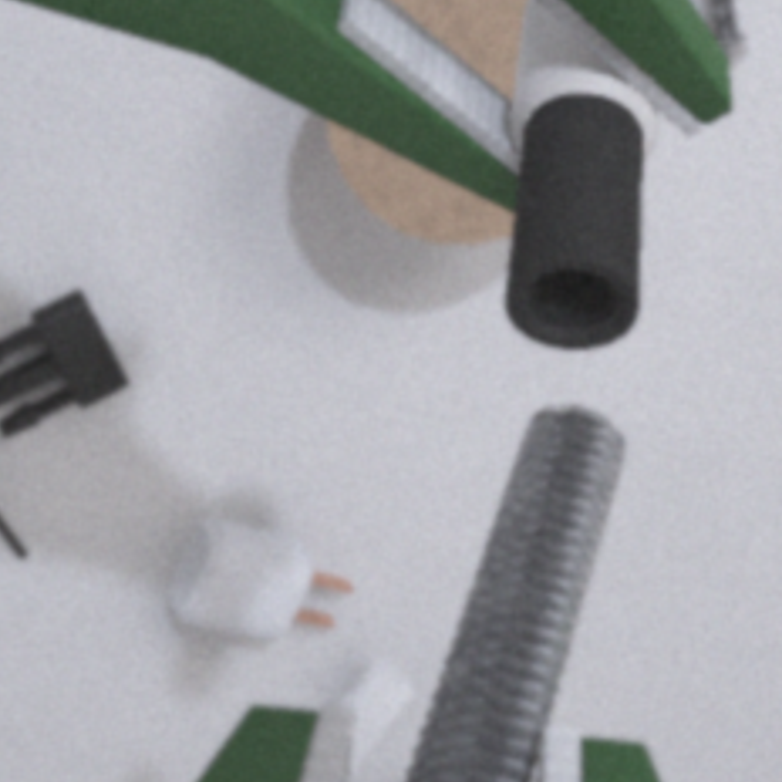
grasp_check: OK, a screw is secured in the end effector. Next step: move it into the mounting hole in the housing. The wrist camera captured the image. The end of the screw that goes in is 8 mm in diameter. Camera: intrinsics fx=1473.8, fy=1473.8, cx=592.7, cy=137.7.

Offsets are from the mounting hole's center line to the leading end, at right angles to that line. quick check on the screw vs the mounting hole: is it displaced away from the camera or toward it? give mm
toward the camera, 13.4 mm
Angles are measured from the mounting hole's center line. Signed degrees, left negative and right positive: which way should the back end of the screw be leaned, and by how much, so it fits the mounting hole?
+11°
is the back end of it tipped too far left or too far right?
left
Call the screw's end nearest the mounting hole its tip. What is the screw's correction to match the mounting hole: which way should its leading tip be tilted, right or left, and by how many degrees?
Left, 11 degrees
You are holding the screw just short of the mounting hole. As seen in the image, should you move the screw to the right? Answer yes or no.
No
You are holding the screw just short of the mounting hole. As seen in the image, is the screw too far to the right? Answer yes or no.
Yes
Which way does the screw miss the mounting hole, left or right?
right
